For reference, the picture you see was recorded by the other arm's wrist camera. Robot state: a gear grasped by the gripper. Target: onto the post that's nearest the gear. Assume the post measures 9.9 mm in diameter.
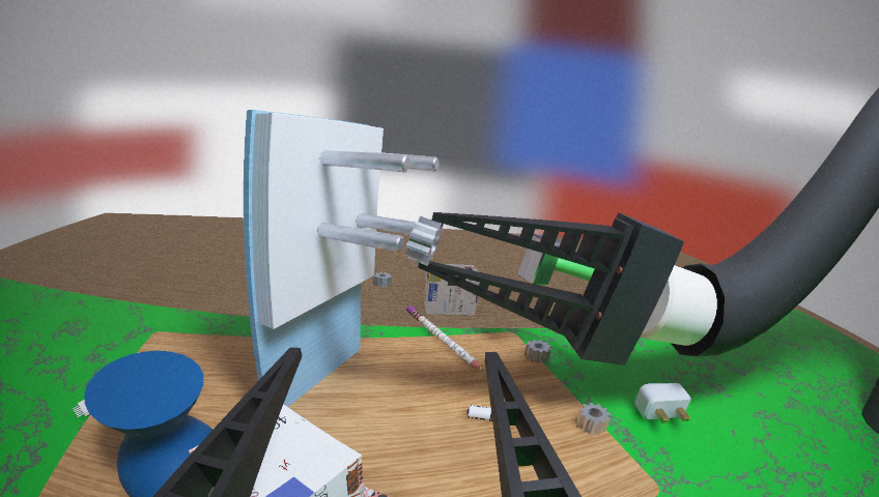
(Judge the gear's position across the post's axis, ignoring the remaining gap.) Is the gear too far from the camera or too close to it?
Too far from the camera, by 2.9 mm.
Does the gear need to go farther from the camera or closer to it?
Closer to the camera, by 2.9 mm.
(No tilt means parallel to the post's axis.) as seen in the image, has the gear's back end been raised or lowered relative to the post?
it's been lowered.
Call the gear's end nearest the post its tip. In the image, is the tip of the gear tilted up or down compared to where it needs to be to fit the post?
up
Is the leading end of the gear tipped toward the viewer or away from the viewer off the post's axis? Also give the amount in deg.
toward, 9°
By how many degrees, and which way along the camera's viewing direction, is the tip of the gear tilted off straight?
9° toward the camera
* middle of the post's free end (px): (401, 244)
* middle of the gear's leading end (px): (414, 236)
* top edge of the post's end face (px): (402, 237)
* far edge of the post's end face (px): (403, 244)
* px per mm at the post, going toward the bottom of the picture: 1.7
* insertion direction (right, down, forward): [-0.93, -0.17, 0.32]
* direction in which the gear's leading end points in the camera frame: [-0.93, -0.34, 0.16]
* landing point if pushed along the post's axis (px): (404, 235)
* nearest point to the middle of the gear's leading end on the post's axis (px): (410, 246)
